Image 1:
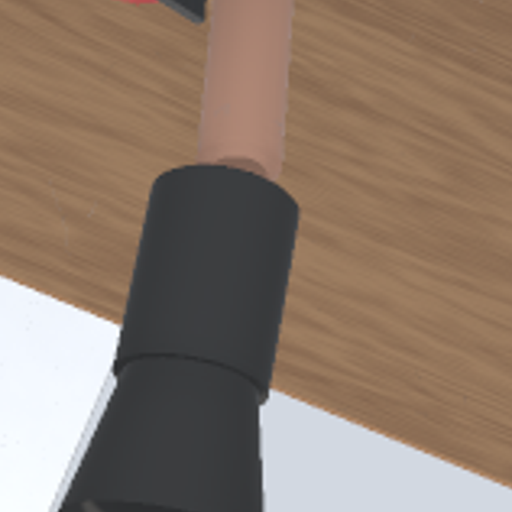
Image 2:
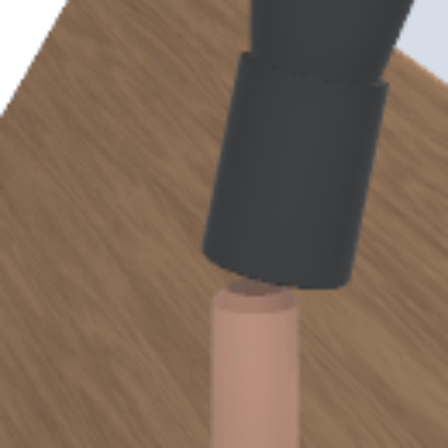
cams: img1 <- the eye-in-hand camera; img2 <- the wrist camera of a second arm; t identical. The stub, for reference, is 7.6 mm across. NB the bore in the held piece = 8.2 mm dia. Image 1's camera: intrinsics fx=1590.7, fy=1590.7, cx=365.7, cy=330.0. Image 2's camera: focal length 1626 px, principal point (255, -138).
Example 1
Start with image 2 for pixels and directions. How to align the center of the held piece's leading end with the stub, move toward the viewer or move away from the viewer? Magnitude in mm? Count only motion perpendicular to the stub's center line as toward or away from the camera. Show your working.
Image 2: leading end at (275, 266), stub at (255, 287)
Image 1: leading end at (226, 200), stub at (238, 174)
Let g be the gap along the axis, d the offset away from image 2's camera, and s the offset to the right in image 2
s ≈ 1.7 mm
In image 2 it looks 1.7 mm out along the axis: 0.96 g + 0.28 d = 1.7
In image 1 it looks -0.9 mm across the axis (right is positive): 0.78 d - 0.62 s = -0.9
Solving: g = 1.7 mm, d = 0.2 mm
=> 0.2 mm toward
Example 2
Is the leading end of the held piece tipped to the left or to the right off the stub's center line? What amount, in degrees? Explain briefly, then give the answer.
Leading end at (275, 266)
20 mm back along its center line: (320, 40)
If it were straight, that would be at (275, 37)
The difference has a component of 45.1 px to the right
At about 11.54 px/mm, that's 45.1 / 11.54 = 3.9 mm
Its back end leans asin(3.9 / 20) = 11° that way, so its leading end points to the left
=> 11° left
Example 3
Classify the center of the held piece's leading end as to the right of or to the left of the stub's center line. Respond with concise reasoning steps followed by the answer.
Leading end at (275, 266), stub at (255, 287)
Gap along the axis ≈ 1.7 mm
Pushed straight on, it lands at (275, 286)
Its miss has a component of 20.1 px to the right
Scale that way ≈ 11.53 px/mm
Offset = 20.1 / 11.53 = 1.7 mm
=> Right
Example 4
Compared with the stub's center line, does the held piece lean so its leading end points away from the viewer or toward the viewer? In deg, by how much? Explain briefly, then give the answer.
If it were straight, the held piece would be seen about 74° from end-on
It's seen about 77° from end-on
Its back end leans 77 - 74 = 3° away from the viewer, so its leading end points toward the viewer
=> 3° toward
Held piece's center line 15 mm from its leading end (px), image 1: (195, 356)
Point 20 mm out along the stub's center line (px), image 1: (221, 370)
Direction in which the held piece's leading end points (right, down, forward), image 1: [0.14, -0.91, 0.39]
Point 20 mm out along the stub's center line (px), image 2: (255, 57)
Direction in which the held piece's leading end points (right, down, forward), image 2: [-0.20, 0.98, -0.01]
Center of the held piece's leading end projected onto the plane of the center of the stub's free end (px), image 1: (227, 184)
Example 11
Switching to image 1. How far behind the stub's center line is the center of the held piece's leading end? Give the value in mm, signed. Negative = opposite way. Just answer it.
1.5
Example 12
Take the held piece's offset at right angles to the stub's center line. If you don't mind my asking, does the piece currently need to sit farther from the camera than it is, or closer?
closer
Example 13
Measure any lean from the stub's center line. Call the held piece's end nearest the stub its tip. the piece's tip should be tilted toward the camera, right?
no
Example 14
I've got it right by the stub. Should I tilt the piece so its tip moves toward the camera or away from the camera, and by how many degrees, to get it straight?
Tip away from the camera, 10°
